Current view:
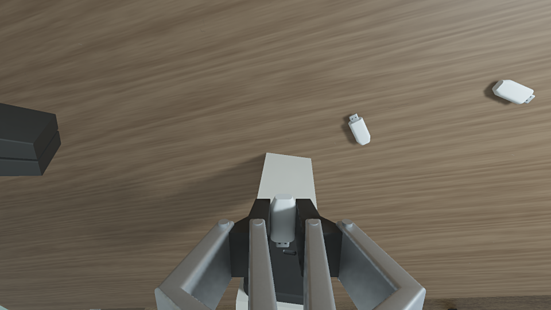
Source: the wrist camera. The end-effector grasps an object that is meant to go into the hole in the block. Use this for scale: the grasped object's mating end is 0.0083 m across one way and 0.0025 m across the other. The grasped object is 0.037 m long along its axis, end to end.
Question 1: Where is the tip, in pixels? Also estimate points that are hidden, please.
(282, 245)
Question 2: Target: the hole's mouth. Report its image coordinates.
(289, 252)
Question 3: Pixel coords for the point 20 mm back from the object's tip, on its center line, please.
(283, 220)
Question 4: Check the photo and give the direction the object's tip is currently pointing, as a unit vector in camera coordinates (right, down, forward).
[-0.01, 0.91, 0.42]
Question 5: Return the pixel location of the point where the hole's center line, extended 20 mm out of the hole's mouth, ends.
(294, 232)
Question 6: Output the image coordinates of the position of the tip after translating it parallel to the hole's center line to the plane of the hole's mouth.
(280, 254)
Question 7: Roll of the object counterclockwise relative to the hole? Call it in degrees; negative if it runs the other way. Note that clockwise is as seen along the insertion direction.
4
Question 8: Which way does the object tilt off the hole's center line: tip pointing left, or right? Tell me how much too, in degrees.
8° right
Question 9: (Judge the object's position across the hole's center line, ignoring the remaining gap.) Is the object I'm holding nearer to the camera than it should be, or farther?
It's nearer than it should be.
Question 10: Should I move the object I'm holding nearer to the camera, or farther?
I should move it farther.
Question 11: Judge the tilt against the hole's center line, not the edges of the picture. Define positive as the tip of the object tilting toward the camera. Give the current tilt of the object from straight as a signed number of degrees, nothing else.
7
